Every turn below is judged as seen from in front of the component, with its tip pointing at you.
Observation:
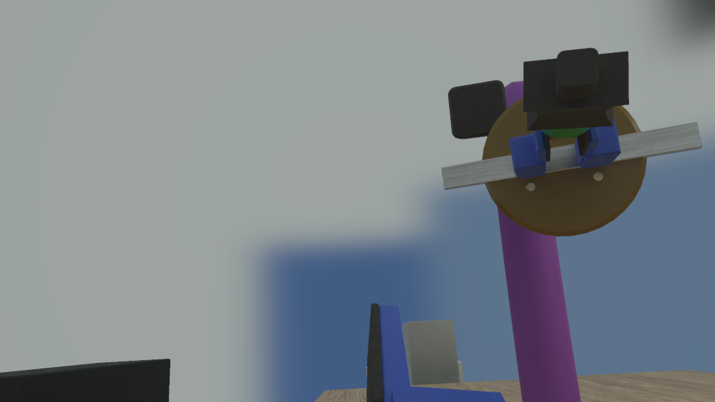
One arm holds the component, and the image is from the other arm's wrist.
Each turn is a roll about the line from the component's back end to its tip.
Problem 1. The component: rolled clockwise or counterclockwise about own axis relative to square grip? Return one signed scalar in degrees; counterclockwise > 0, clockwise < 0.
-8
